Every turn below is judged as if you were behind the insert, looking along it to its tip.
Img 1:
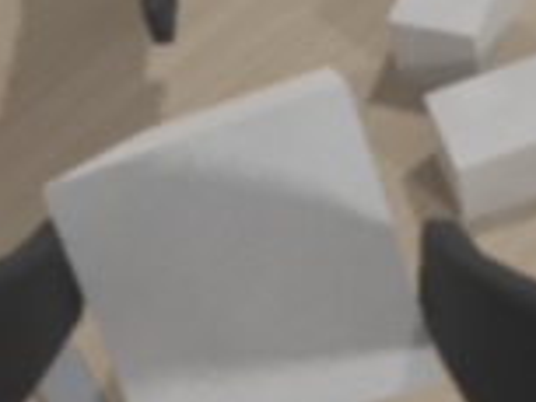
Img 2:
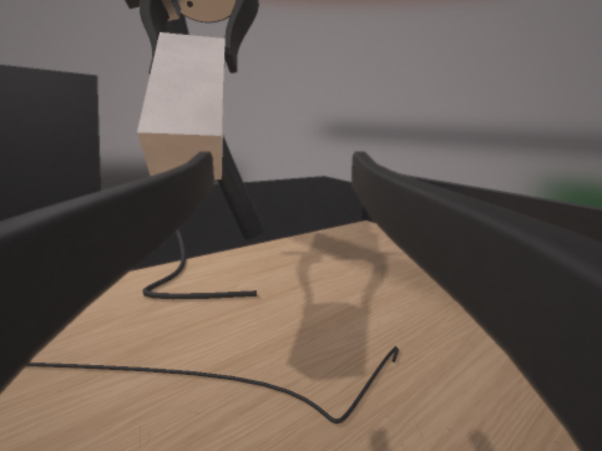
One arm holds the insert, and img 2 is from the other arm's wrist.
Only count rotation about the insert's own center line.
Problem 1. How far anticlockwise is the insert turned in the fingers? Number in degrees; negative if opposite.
+19
